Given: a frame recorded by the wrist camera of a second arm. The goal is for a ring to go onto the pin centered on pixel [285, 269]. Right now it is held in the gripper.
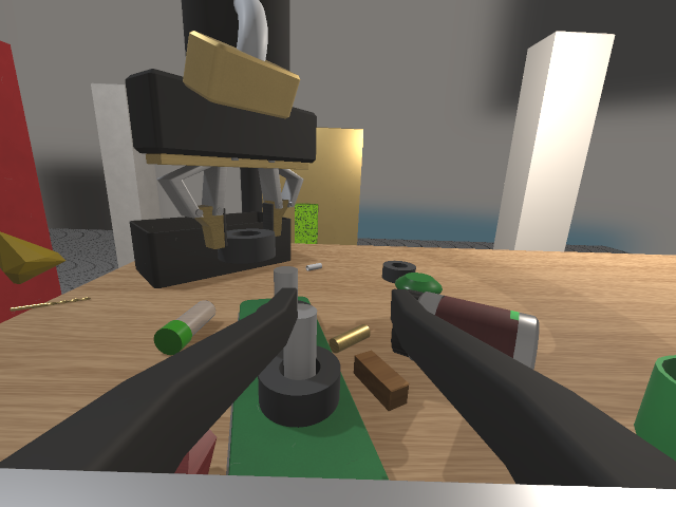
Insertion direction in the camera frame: [-0.04, 0.97, 0.25]
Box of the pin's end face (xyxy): [273, 266, 297, 273]
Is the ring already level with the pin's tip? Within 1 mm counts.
Yes
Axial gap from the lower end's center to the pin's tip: 1.0 mm
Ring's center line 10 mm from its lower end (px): (246, 244)
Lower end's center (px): (247, 256)
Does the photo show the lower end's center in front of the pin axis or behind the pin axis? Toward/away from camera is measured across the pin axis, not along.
Behind
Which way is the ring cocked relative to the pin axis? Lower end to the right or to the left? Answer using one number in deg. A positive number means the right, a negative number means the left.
1
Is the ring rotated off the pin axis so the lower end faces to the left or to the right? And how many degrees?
Right, 1°
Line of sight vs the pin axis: 72°
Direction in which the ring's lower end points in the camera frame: [-0.01, 0.97, 0.23]
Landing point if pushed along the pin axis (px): (247, 257)
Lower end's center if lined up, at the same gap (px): (285, 268)
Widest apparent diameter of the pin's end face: 24 px
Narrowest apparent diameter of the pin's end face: 8 px
